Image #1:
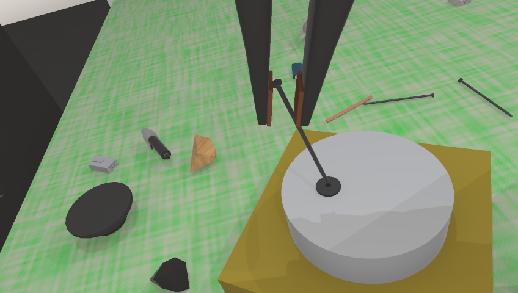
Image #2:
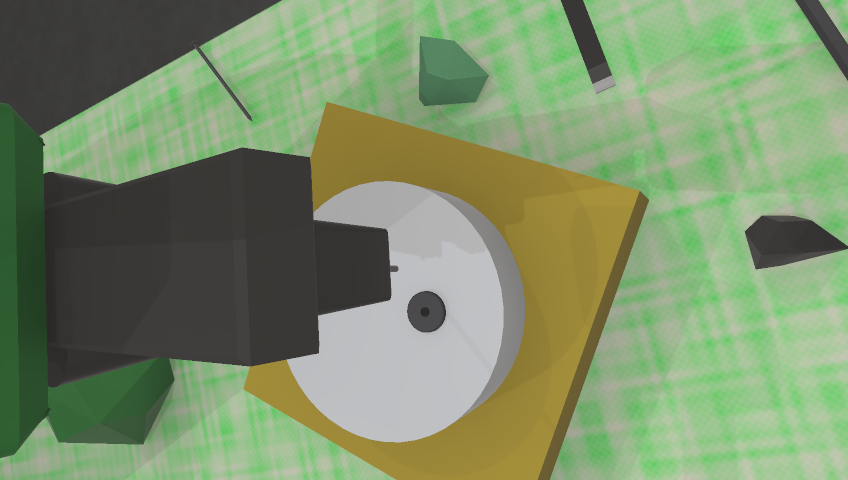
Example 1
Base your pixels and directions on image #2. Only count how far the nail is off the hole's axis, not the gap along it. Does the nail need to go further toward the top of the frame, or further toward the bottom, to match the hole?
Further toward the bottom

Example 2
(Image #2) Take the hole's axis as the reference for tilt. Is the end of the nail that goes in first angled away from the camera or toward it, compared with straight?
away

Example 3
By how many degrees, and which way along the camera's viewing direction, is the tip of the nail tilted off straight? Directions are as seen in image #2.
13° away from the camera

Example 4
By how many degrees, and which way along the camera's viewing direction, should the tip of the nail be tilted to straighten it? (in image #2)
13° toward the camera
